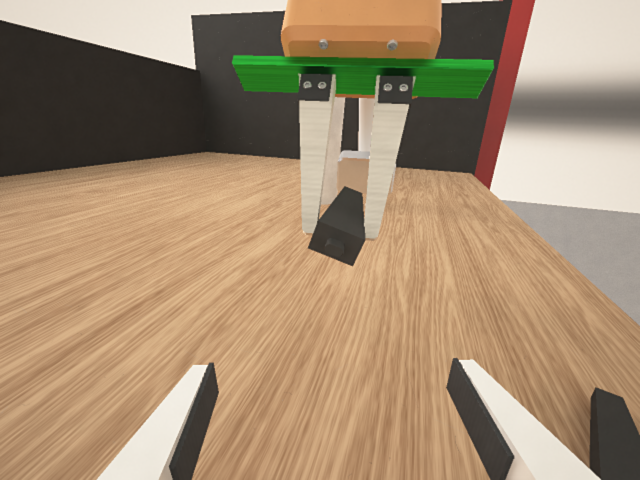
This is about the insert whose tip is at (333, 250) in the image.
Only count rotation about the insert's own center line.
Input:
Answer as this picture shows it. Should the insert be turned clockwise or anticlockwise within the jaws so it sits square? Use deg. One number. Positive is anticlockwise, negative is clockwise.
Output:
18
